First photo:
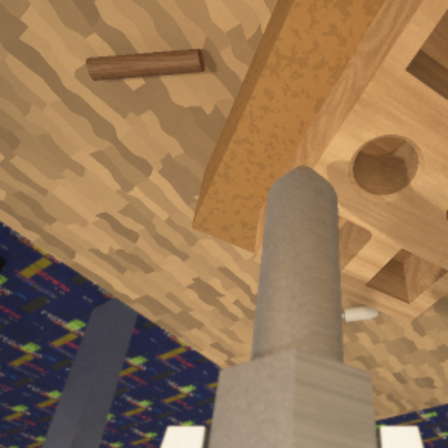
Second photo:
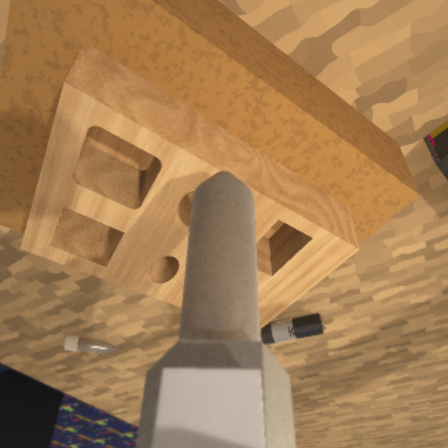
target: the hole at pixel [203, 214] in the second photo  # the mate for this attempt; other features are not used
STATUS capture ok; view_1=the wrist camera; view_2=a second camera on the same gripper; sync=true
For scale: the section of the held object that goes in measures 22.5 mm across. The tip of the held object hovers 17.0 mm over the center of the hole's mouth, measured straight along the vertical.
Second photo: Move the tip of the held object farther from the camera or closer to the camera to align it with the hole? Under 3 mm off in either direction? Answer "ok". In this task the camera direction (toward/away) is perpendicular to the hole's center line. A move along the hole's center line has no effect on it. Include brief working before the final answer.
The second photo: leading end at (223, 180), hole at (203, 214)
The first photo: leading end at (303, 176), hole at (385, 170)
Let g be the gap along the axis, d the offset away from the second photo's camera, and s the offset to the right in the second photo
s ≈ 7.6 mm
In the second photo it looks -13.1 mm out along the axis: 0.64 g + 0.77 d - 0.02 s = -13.1
In the first photo it looks -27.3 mm across the axis (right is positive): 0.95 d + 0.3 s = -27.3
Solving: g = 17.2 mm, d = -31.1 mm
Answer: Farther
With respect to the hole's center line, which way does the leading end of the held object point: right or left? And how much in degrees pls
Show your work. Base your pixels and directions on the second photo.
Leading end at (223, 180)
50 mm back along its center line: (221, 280)
If it were straight, that would be at (221, 280)
The difference has a component of 0.0 px left
At about 3.25 px/mm, that's 0.0 / 3.25 = 0.0 mm
Its back end leans asin(0.0 / 50) = 0° that way
Answer: 0°
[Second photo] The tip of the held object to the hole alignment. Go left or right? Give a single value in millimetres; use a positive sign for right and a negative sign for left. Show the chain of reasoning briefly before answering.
Leading end at (223, 180), hole at (203, 214)
Gap along the axis ≈ 17.0 mm
Pushed straight in, it lands at (224, 154)
Its miss has a component of 17.5 px right
Scale that way ≈ 2.3 px/mm
Offset = 17.5 / 2.3 = 7.6 mm
Answer: -7.6
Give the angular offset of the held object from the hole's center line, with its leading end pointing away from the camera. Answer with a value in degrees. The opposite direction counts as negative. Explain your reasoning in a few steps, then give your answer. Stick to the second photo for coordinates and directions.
If it were straight, the held object would be seen about 35° from end-on
It's seen about 35° from end-on
Its back end leans 35 - 35 = 0°
Answer: 0
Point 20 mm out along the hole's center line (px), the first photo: (391, 205)
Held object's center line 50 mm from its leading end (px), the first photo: (299, 287)
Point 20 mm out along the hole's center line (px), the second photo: (201, 245)
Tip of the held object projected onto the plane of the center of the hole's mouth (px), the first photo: (304, 148)
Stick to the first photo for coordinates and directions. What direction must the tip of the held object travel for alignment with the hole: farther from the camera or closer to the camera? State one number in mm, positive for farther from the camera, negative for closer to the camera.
12.6
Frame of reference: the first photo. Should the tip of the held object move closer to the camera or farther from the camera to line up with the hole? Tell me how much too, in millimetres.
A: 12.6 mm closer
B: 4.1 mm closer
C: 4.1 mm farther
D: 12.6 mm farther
D
